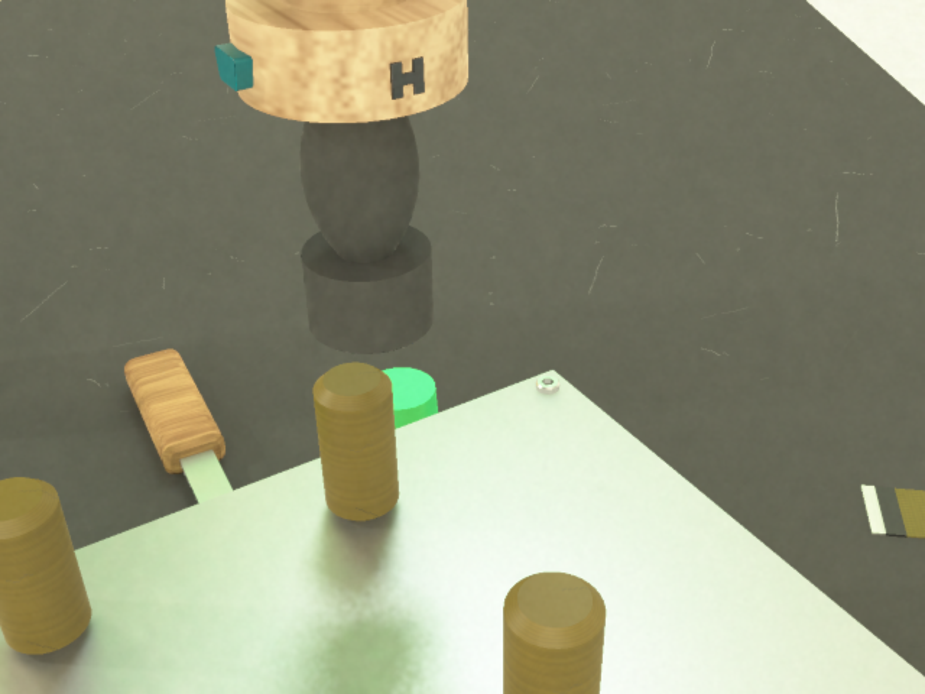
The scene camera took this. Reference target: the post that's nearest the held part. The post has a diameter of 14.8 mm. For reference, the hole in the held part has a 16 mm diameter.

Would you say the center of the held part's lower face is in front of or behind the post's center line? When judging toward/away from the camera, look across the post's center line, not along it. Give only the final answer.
In front
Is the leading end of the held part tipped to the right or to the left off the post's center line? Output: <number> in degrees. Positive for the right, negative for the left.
0
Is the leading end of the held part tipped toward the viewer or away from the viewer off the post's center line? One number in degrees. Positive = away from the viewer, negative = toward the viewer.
0
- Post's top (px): (351, 378)
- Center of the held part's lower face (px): (371, 320)
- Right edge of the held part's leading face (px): (433, 315)
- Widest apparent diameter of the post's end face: 58 px
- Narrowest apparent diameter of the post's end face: 33 px
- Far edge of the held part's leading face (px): (368, 288)
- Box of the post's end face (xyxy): [322, 362, 380, 395]
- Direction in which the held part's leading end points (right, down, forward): [0.02, 0.83, 0.55]
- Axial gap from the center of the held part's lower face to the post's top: 16 mm
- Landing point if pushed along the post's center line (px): (377, 397)
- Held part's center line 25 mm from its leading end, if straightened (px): (361, 187)
